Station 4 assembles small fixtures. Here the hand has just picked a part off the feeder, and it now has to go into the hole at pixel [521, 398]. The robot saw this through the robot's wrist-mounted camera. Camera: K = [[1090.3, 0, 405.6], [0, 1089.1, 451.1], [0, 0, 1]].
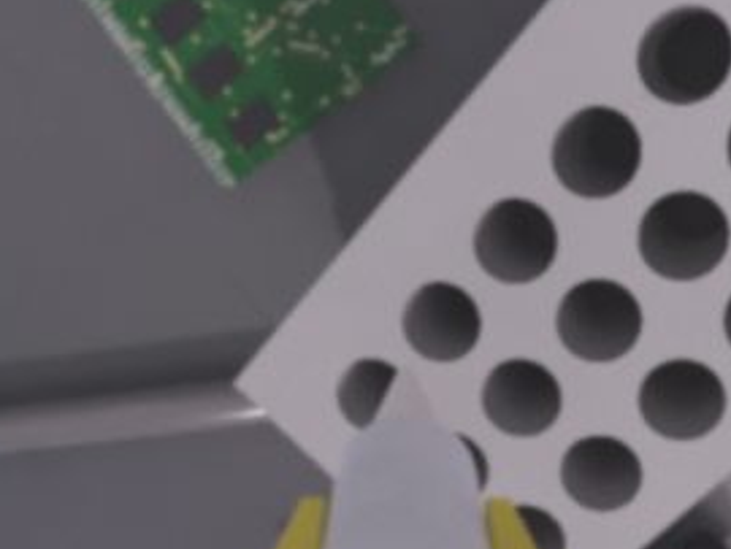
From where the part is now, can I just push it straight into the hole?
No. Swing the part's back end 17° left, pivoting on its tip. Shift the part 10.2 mm right and 12.3 mm down in the image. Then guide it straight in.
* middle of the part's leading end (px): (406, 374)
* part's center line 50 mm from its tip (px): (406, 510)
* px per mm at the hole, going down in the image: 5.7
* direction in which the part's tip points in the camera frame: [0.00, -0.32, 0.95]
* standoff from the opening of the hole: 32.8 mm
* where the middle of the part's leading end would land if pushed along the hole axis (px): (462, 321)
